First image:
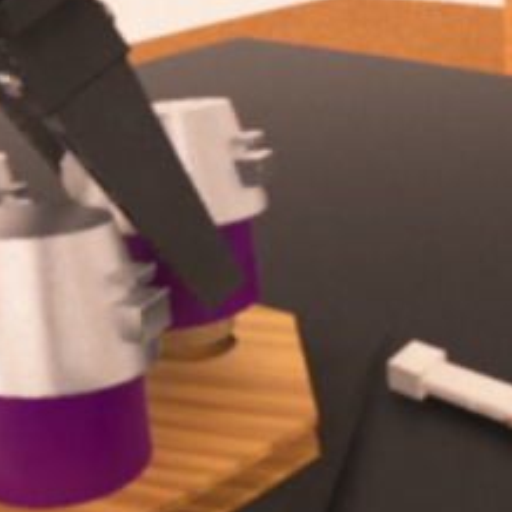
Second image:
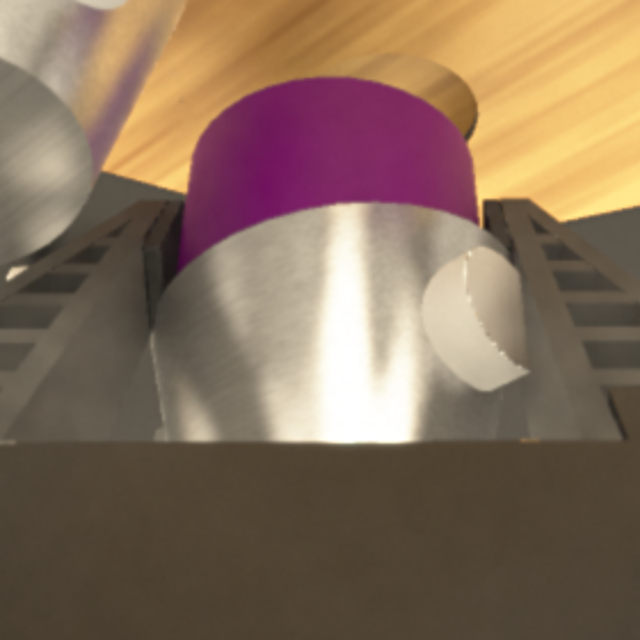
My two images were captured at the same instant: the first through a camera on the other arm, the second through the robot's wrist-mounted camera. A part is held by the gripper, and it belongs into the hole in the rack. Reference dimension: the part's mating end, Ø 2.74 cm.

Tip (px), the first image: (188, 330)
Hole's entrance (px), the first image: (188, 343)
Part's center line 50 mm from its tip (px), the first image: (162, 150)
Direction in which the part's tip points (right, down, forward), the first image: [0.09, 0.97, 0.21]
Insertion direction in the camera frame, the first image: [0.03, 0.98, 0.19]
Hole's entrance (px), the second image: (388, 118)
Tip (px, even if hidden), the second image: (332, 142)
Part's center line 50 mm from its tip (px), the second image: (330, 432)
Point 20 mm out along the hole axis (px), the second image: (389, 219)
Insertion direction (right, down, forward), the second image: [0.00, -0.80, 0.60]
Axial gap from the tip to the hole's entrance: 8 mm
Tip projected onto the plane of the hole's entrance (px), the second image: (334, 105)
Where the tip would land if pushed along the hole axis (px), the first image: (190, 355)
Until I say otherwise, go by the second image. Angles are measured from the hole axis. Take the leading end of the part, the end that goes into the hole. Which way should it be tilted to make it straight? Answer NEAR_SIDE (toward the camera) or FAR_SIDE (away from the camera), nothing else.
NEAR_SIDE
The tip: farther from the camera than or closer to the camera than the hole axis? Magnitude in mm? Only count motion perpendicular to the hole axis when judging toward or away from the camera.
Closer, 3 mm
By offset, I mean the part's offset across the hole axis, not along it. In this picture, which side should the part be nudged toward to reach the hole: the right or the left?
It should be nudged toward the right.
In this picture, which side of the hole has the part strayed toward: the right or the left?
It has strayed toward the left.
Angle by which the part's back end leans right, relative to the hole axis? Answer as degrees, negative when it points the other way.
1
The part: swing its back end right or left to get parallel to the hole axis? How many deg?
Left, 1°
